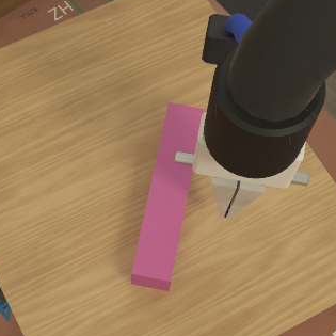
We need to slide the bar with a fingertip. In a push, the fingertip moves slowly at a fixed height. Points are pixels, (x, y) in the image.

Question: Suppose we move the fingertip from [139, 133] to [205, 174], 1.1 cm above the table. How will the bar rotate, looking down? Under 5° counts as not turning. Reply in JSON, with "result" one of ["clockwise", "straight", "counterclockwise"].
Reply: {"result": "clockwise"}
